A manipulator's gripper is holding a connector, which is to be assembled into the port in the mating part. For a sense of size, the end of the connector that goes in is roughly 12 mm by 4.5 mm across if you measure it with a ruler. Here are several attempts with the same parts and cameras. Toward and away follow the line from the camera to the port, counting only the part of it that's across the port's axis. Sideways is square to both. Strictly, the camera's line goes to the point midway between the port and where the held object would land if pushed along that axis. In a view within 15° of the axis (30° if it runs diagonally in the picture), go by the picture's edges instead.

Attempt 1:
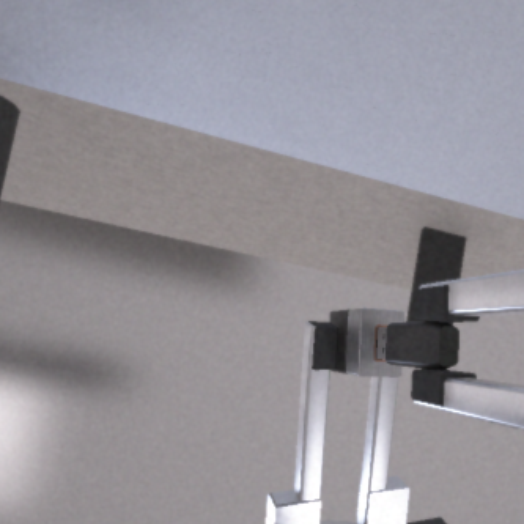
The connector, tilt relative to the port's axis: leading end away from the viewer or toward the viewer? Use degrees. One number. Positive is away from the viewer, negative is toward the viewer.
0.0
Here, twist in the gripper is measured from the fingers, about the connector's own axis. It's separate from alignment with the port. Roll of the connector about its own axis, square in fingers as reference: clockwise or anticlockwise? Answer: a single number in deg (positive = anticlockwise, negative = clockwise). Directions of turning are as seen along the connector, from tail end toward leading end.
0.0
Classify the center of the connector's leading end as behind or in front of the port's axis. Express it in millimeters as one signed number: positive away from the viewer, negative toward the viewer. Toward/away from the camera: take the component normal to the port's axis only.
0
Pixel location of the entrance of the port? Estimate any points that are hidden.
(382, 343)

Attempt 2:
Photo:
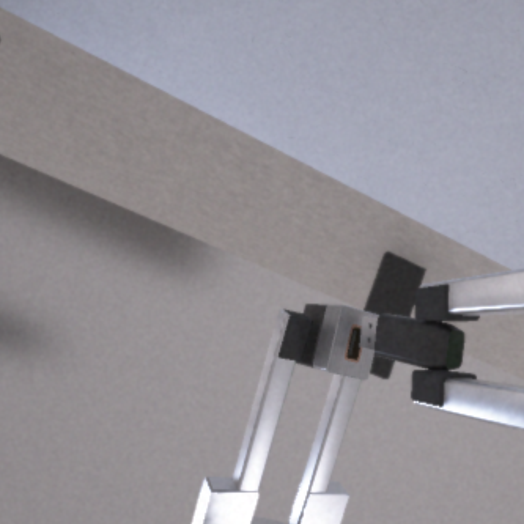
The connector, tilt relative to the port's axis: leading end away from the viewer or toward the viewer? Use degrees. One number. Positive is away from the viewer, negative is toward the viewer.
-7.1
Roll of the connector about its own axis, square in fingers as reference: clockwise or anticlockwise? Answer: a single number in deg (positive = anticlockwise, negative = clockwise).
0.7
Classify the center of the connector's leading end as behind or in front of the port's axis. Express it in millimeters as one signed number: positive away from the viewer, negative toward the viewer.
0
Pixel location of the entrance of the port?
(355, 343)

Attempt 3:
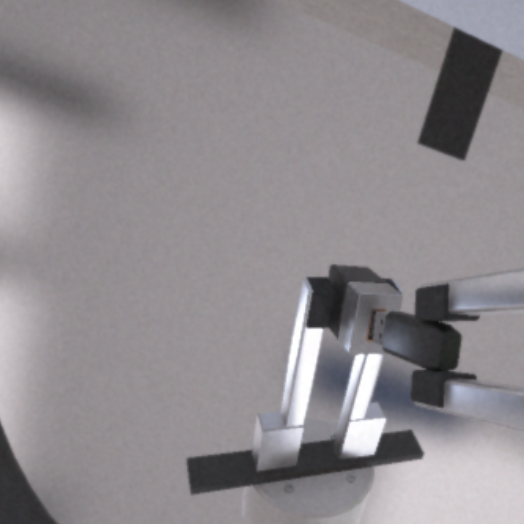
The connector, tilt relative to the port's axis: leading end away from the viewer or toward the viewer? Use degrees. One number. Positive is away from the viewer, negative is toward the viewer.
7.8
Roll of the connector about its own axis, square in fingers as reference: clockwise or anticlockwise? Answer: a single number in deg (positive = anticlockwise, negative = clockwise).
0.8
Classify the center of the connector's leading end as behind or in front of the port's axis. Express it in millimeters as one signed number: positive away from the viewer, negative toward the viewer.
-2
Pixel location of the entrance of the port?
(376, 325)

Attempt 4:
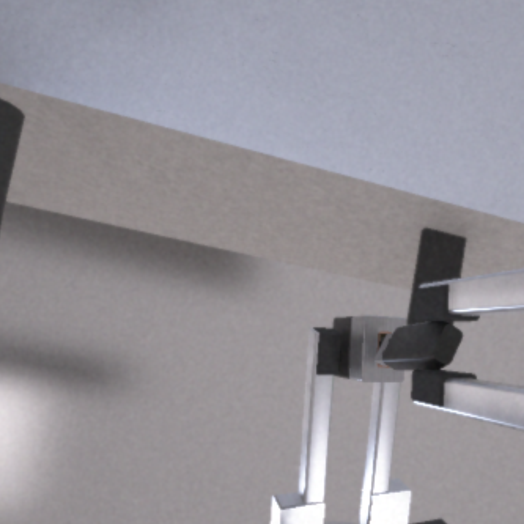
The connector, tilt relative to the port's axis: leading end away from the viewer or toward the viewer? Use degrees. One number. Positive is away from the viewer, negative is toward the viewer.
1.9
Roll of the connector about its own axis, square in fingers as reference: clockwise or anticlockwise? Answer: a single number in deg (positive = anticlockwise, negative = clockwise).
-27.1
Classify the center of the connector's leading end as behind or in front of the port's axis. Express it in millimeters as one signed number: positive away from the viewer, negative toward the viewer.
-2
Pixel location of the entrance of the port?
(385, 349)

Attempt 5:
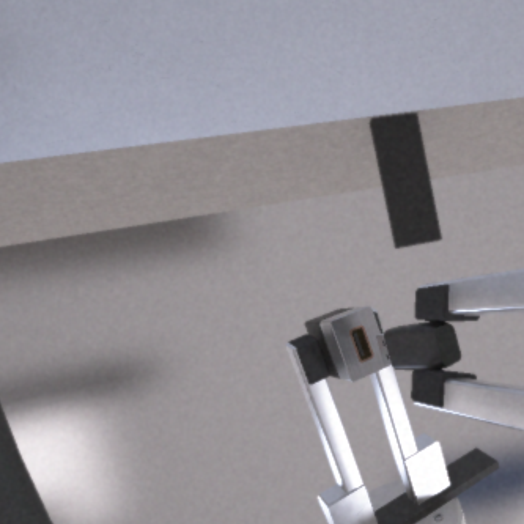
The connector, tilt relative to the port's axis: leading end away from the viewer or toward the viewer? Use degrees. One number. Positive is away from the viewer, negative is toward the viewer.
1.1
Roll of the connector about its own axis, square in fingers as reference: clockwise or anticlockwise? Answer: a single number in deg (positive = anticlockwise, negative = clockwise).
18.5
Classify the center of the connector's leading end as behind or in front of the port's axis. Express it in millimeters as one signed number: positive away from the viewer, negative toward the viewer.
6
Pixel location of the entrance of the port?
(361, 343)

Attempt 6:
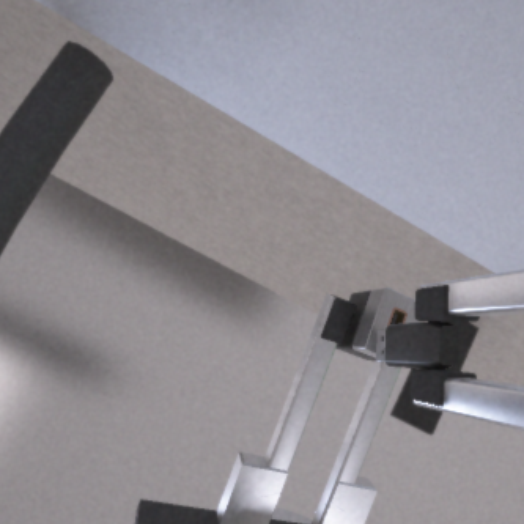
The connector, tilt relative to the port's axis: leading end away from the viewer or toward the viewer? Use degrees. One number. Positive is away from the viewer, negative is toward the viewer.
-0.7
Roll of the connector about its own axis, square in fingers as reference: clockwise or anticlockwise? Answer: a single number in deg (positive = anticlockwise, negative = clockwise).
0.0
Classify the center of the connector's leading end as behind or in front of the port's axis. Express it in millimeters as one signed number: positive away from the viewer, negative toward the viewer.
-7
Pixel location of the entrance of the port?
(395, 326)

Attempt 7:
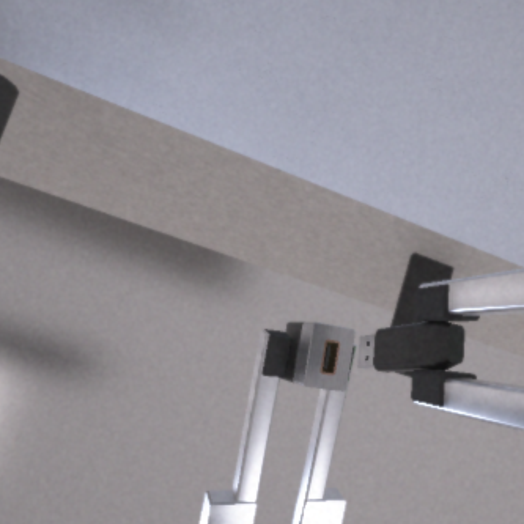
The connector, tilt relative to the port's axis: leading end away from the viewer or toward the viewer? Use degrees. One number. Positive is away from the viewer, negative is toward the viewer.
-11.3
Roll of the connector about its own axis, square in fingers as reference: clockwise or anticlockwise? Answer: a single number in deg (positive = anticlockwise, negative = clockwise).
-6.7
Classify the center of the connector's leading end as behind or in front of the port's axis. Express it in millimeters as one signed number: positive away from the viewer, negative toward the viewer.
4
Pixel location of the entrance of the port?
(330, 357)

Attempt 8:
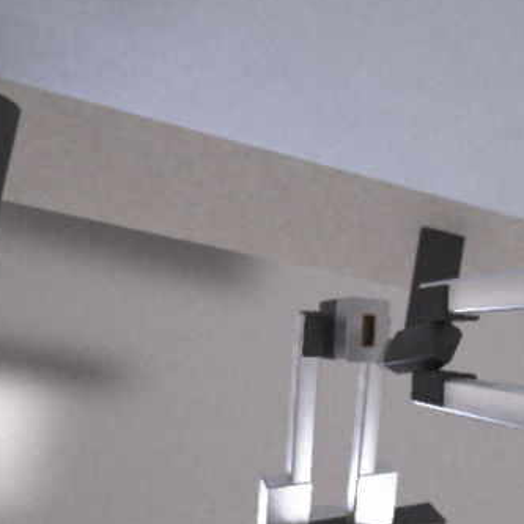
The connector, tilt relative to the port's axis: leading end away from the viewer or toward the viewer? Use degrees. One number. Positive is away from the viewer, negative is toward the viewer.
2.8
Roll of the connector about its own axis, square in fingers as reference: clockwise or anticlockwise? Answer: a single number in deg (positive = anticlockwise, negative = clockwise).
-27.3
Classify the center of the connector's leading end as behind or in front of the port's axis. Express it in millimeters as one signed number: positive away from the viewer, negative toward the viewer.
3
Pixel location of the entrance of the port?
(368, 330)
